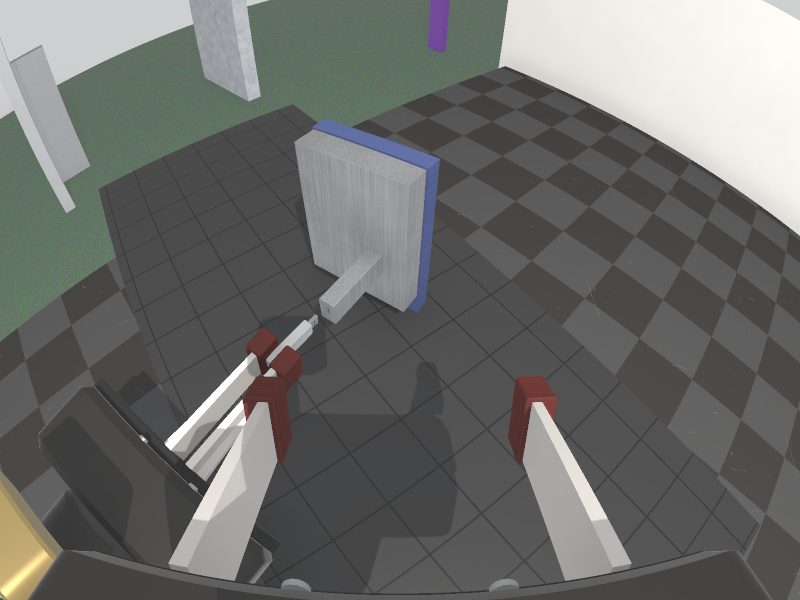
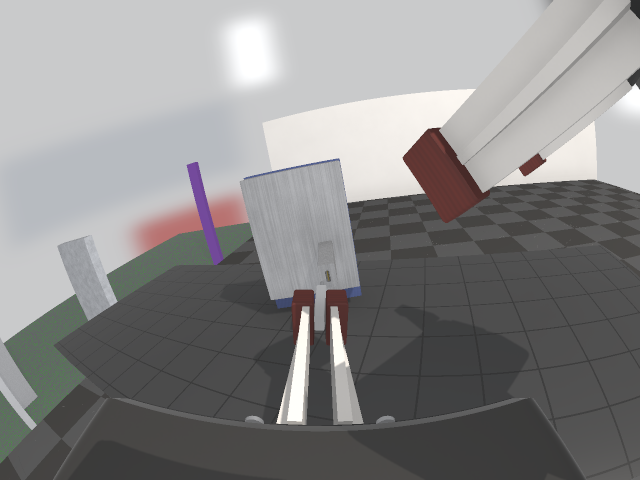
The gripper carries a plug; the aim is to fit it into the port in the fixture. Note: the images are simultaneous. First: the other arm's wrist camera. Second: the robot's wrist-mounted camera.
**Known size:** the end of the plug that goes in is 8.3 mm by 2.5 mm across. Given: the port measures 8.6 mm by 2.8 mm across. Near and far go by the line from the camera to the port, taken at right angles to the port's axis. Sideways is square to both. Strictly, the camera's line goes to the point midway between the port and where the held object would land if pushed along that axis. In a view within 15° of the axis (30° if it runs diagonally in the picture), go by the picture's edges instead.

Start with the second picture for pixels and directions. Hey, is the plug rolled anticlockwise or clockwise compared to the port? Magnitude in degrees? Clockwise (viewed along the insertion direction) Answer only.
Clockwise, 10 degrees
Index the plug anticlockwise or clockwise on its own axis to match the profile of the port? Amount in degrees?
Anticlockwise, 10 degrees
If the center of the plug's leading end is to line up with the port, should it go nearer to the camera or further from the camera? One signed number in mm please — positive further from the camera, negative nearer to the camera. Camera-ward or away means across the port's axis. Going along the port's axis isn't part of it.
-5
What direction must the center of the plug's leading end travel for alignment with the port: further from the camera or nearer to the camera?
Nearer
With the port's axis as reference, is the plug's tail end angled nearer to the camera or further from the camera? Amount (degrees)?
Further, 1 degree
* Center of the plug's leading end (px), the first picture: (316, 318)
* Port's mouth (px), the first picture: (327, 311)
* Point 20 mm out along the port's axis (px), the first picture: (304, 335)
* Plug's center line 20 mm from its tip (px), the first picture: (293, 342)
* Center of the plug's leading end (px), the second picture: (322, 286)
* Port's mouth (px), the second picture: (327, 276)
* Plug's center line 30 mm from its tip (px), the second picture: (320, 313)
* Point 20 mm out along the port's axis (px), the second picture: (328, 291)
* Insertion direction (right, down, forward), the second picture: [0.01, -0.31, 0.95]
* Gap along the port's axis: 5 mm
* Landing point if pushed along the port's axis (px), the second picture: (322, 283)
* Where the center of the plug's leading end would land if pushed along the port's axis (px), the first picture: (322, 312)
